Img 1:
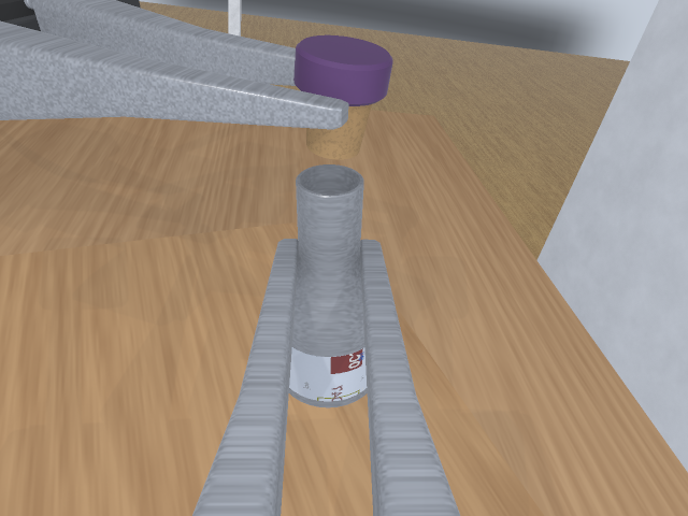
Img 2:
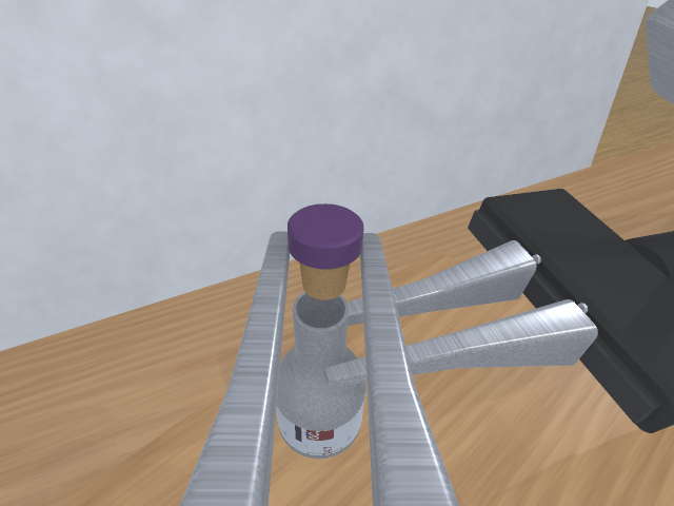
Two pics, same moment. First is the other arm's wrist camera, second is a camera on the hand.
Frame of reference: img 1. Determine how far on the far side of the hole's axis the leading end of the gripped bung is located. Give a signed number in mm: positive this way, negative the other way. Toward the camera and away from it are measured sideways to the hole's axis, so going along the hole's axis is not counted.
-2
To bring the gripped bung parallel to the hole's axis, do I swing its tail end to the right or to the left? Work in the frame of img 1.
Left
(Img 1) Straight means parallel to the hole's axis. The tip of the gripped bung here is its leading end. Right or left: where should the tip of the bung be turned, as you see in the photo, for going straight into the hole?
right
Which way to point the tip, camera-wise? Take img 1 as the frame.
Toward the camera.
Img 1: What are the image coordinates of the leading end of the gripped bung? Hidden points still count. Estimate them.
(333, 146)
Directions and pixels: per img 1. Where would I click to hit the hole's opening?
(329, 179)
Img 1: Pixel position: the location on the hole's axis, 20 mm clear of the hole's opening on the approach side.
(330, 116)
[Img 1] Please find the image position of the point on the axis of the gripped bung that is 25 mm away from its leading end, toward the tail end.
(344, 58)
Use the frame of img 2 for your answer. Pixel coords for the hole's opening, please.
(320, 308)
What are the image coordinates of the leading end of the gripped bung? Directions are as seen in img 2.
(324, 285)
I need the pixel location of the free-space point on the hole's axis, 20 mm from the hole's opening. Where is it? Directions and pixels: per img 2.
(321, 271)
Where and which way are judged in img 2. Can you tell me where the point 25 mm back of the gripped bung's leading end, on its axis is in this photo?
(325, 228)
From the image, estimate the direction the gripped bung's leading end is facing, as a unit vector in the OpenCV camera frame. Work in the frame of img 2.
[-0.03, 0.79, 0.61]
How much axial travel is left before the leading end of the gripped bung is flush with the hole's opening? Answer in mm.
12 mm
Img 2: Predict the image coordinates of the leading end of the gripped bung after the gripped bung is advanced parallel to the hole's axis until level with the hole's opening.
(323, 305)
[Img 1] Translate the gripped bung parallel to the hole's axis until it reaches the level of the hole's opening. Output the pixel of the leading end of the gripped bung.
(332, 181)
